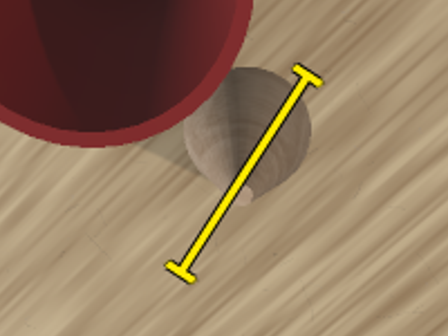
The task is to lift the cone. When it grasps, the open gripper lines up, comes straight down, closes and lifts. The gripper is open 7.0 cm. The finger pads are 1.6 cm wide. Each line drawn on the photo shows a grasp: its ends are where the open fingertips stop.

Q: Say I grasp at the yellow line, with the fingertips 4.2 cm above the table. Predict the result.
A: It's held firmly, and lifts cleanly.
